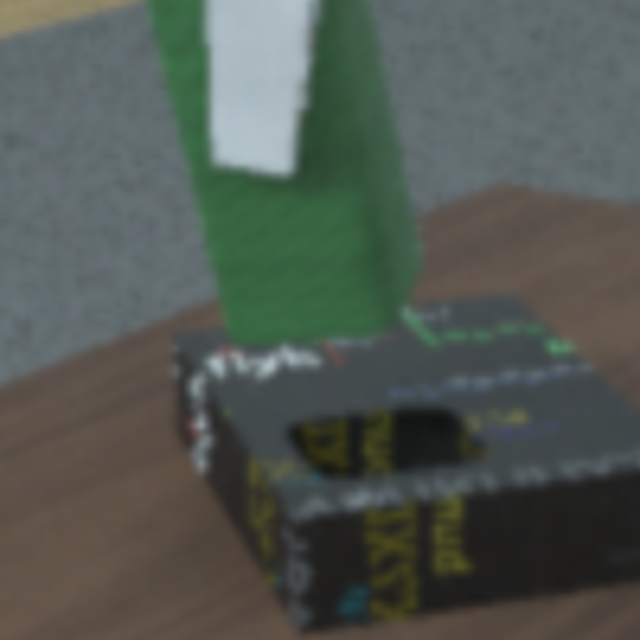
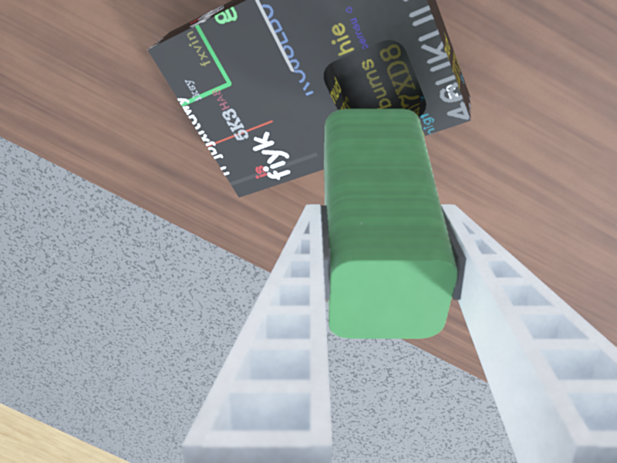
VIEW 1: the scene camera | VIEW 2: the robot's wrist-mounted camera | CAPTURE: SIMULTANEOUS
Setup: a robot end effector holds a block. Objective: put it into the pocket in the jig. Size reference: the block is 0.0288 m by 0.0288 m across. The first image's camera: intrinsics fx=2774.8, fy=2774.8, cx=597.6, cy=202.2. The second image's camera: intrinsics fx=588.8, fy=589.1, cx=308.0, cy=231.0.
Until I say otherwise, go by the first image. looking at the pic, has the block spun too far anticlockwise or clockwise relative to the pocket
clockwise
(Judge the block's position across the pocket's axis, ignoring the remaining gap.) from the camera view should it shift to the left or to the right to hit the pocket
to the right
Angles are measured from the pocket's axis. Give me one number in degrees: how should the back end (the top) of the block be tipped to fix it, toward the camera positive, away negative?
-10°
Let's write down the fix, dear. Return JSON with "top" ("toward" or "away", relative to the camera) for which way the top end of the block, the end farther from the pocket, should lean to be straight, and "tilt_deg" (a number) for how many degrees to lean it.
{"top": "away", "tilt_deg": 10}
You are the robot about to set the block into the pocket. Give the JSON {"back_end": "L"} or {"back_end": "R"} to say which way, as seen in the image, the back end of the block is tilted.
{"back_end": "L"}
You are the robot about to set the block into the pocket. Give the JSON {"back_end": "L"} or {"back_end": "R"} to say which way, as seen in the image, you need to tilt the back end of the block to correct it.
{"back_end": "R"}
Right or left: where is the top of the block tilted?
left
